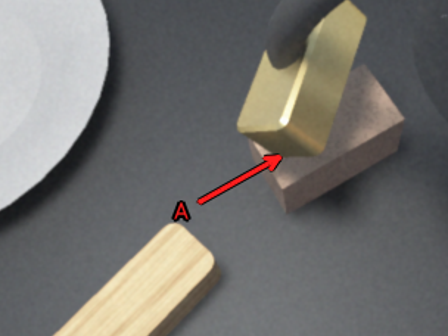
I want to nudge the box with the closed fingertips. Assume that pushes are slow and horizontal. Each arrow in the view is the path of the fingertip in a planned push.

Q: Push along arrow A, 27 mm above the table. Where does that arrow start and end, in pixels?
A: From (200, 201) to (278, 157)

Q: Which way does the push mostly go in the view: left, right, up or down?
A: right

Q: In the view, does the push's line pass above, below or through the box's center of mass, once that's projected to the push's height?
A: Through it

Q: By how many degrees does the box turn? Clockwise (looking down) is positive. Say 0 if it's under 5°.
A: 0
